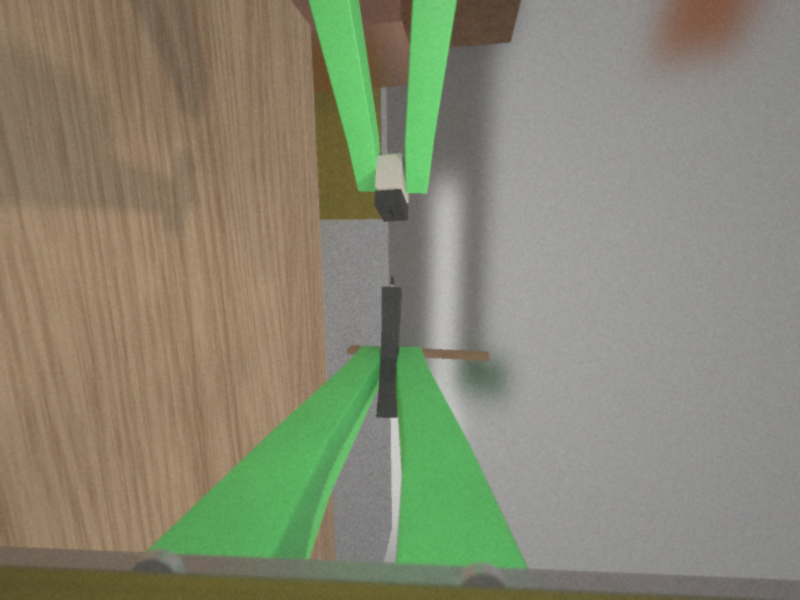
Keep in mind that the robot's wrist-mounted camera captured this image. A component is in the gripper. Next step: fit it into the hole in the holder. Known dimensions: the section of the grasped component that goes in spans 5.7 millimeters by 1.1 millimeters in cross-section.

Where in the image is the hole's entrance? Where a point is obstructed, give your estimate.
[391, 213]
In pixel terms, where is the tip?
[392, 278]
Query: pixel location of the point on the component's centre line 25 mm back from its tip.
[390, 339]
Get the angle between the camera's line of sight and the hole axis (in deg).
64.1
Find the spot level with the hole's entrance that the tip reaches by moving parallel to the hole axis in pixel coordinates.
[394, 218]
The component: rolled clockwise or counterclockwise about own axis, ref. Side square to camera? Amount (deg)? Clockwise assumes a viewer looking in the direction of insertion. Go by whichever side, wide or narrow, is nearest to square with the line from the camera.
Can't tell exactly from this view: probably between 6.0° clockwise and 28.0° counterclockwise. I'd look again from closer, or from another side.
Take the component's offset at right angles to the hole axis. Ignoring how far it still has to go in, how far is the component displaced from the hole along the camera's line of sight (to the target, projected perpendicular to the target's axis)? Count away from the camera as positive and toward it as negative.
+4.9 mm
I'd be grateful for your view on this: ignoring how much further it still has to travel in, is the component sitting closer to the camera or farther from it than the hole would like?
farther
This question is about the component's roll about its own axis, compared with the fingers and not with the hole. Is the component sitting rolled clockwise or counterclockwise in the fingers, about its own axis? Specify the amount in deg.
Hard to tell from this view: probably between 24.0° clockwise and 10.0° counterclockwise. I'd look again from closer, or from another side.
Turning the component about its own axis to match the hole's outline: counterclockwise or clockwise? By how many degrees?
Can't tell exactly from this view: probably between 0.0° and 34.0° counterclockwise. I'd look again from closer, or from another side.
